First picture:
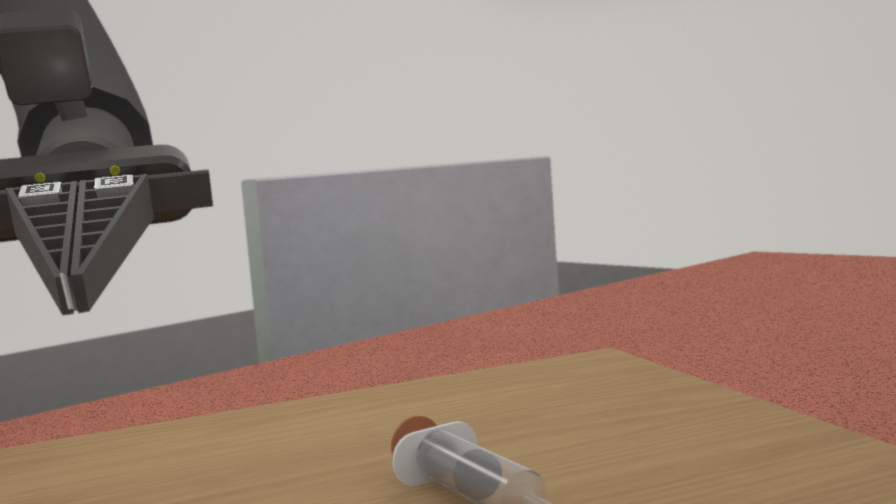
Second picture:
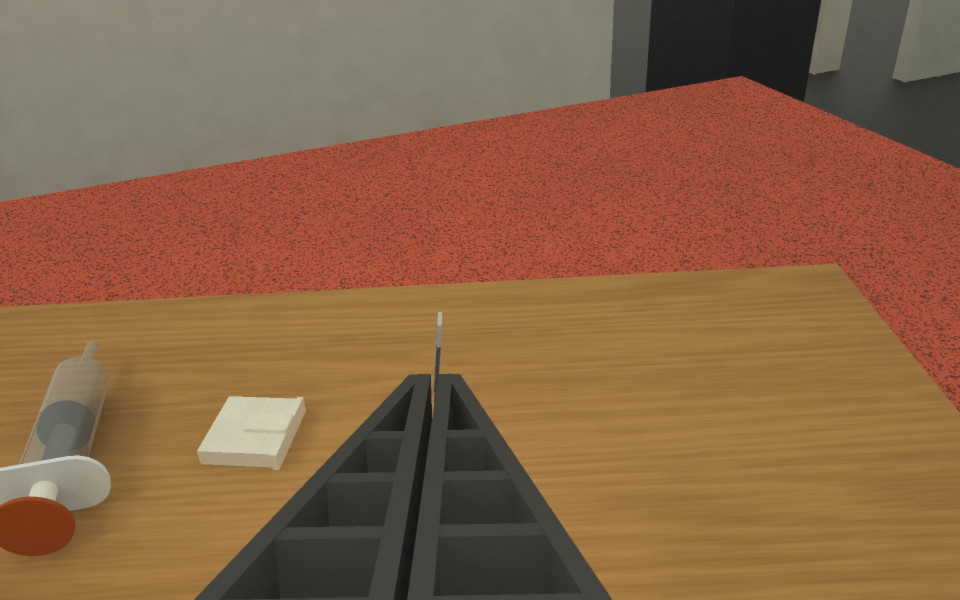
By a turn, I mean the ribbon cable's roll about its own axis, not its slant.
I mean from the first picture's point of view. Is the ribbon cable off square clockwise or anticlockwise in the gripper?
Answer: Anticlockwise
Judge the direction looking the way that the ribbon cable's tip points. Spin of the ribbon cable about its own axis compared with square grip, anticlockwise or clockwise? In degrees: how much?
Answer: Clockwise, 5.3 degrees
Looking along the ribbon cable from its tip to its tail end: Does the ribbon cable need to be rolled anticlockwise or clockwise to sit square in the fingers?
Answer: Clockwise
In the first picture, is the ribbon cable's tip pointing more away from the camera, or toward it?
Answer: Toward
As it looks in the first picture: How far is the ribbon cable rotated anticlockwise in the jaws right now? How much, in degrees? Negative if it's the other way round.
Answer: 5.3
